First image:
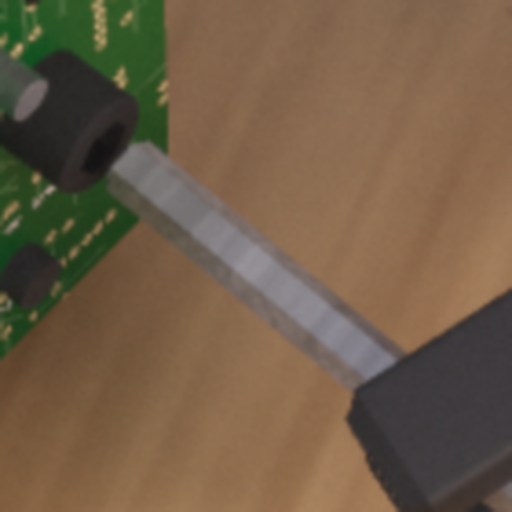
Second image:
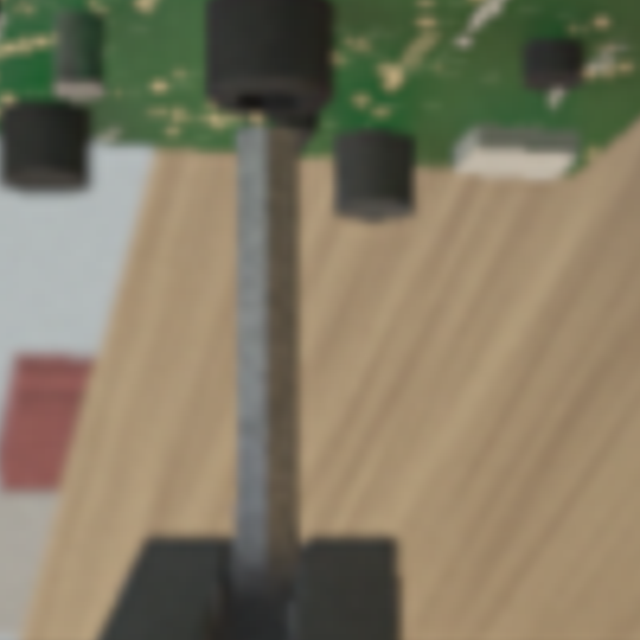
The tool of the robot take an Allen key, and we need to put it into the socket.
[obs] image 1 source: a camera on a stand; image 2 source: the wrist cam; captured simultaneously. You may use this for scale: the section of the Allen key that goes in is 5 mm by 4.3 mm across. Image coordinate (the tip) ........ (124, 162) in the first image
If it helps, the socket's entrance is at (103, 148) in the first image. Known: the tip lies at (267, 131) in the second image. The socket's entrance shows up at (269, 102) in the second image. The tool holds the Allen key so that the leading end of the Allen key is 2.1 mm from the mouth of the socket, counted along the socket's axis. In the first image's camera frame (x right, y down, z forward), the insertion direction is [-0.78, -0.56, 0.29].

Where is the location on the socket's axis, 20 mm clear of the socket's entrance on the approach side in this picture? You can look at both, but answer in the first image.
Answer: (304, 298)

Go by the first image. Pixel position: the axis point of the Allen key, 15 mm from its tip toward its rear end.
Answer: (269, 282)

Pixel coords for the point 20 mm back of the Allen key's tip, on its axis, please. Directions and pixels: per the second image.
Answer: (267, 416)

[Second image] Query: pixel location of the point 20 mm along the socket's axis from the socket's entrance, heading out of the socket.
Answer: (267, 384)

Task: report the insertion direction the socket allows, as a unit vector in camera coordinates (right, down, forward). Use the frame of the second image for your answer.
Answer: [0.00, -0.99, 0.15]

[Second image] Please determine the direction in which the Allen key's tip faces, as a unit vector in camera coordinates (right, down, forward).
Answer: [0.00, -0.99, 0.10]

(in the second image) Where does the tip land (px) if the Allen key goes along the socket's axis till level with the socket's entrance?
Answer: (267, 102)

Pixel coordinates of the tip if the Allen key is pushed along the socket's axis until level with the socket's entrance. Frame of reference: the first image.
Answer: (103, 147)

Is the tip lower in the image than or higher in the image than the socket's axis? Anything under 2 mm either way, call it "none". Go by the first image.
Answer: none

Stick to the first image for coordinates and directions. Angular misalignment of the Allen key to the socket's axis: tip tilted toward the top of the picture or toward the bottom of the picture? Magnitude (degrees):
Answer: 3° up

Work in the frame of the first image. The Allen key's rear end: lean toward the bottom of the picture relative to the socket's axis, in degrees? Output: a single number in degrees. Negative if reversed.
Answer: 3
